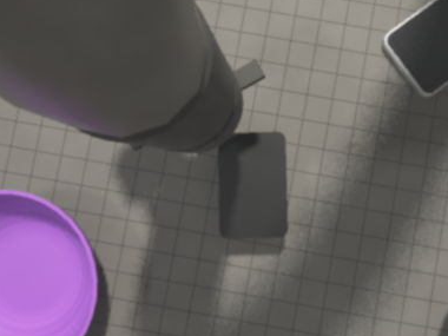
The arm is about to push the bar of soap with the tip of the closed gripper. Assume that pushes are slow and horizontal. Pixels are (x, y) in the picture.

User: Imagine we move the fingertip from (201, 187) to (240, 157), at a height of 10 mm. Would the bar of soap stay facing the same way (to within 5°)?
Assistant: No

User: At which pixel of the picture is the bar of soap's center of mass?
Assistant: (254, 184)
